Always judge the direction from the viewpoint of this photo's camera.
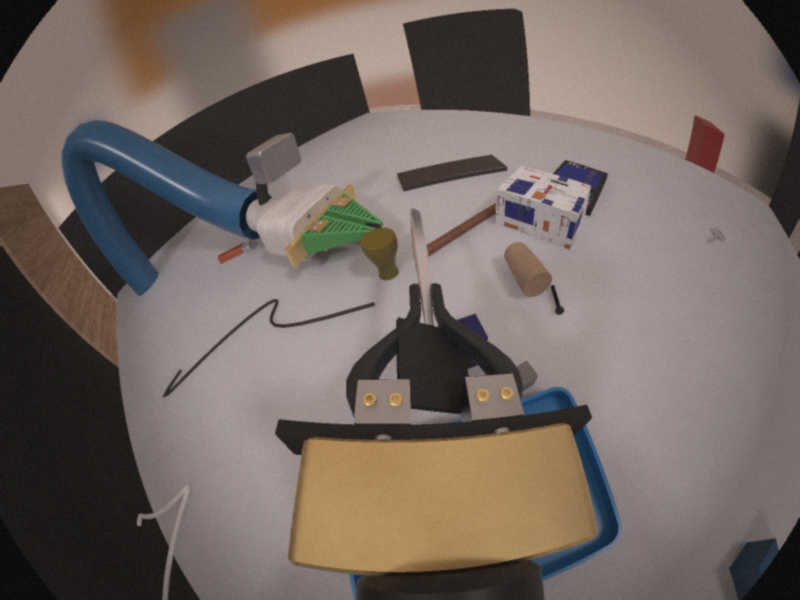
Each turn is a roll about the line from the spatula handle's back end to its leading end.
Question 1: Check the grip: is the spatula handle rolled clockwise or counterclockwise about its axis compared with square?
clockwise
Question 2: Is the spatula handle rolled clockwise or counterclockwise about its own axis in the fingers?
clockwise
